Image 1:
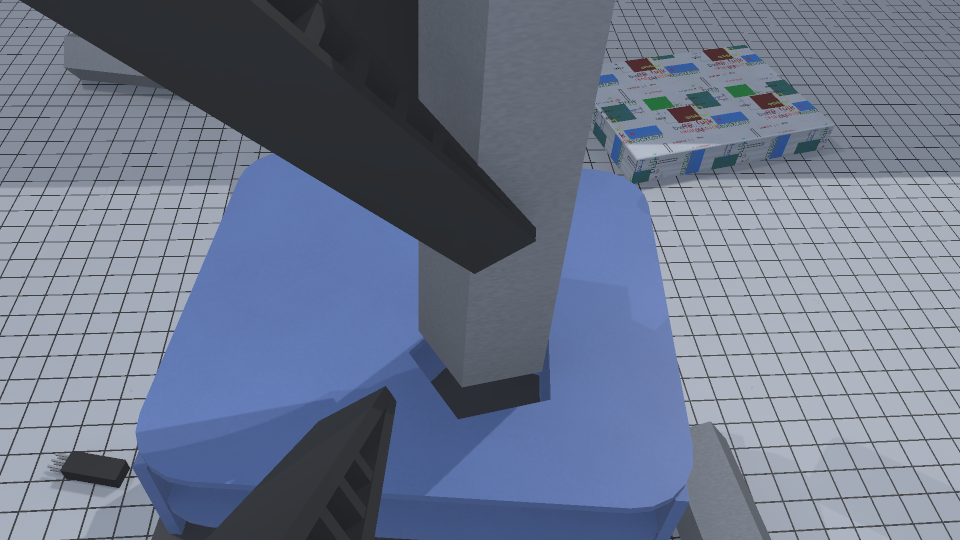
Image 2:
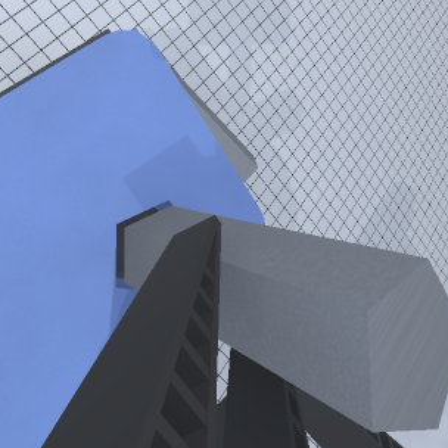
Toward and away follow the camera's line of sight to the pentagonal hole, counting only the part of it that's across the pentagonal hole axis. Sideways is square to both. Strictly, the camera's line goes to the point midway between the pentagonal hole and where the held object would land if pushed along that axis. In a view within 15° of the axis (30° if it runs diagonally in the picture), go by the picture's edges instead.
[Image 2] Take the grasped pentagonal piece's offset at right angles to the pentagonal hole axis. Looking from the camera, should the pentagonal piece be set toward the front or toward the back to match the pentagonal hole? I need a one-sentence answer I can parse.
It should be set toward the back.
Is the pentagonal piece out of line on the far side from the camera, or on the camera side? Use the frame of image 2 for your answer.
On the camera side, 1.7 mm.
